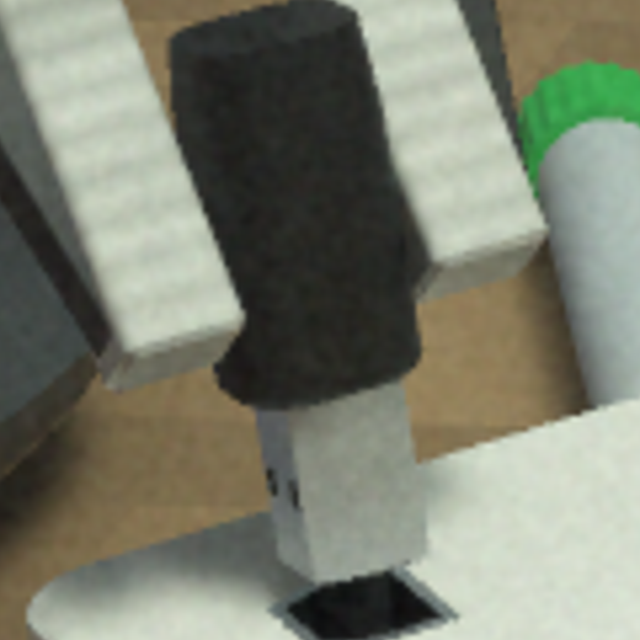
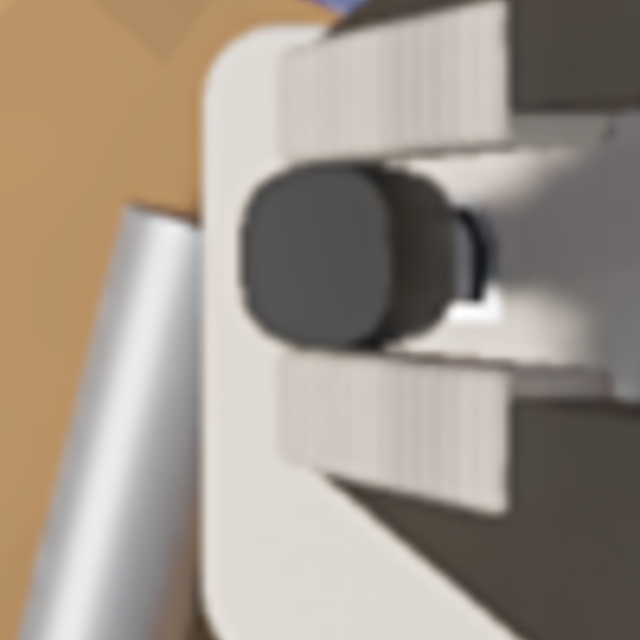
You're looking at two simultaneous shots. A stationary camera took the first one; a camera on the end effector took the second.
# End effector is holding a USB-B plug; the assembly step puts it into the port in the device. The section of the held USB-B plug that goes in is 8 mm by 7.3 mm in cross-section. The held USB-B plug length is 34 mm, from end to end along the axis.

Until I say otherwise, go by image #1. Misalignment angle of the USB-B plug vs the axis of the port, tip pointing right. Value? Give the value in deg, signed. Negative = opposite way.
2.3
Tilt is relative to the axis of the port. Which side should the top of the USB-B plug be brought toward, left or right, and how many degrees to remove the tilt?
Right, 2.3°
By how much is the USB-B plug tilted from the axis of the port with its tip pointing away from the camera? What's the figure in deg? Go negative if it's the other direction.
-7.0
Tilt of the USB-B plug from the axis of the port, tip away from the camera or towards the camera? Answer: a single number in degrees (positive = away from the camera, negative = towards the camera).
-7.0
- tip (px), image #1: [351, 559]
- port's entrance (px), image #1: [359, 609]
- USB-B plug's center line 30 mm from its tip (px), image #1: [273, 94]
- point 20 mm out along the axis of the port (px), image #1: [322, 317]
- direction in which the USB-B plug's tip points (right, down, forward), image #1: [0.16, 0.92, 0.35]
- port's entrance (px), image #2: [432, 255]
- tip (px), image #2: [418, 253]
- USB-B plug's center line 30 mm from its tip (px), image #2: [328, 256]
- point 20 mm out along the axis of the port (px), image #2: [342, 254]
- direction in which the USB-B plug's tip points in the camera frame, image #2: [0.23, -0.01, 0.97]
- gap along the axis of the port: 3.5 mm
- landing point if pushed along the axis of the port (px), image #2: [432, 254]
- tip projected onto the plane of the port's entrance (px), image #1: [358, 609]
